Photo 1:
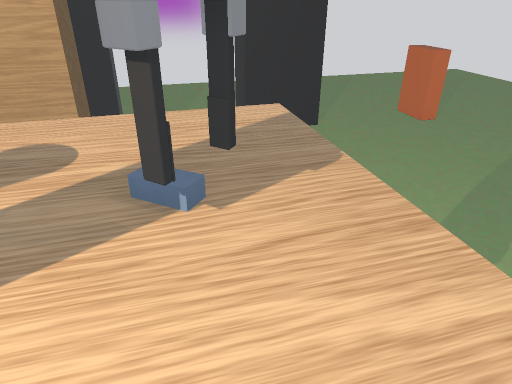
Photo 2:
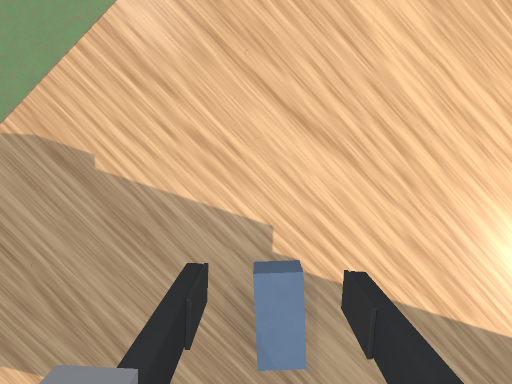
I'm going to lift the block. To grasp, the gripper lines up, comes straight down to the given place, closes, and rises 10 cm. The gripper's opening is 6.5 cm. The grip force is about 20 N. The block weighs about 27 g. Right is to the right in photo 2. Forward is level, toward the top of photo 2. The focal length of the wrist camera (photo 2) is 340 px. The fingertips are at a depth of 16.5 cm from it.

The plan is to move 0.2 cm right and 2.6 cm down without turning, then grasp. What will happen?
It's held firmly, and lifts cleanly.

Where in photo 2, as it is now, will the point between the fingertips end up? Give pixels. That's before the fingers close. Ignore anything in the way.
(276, 266)

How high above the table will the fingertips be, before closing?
0.9 cm

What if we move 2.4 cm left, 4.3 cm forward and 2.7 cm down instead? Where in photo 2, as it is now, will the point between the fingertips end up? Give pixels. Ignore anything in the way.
(230, 191)

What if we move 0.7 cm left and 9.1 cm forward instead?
(261, 93)
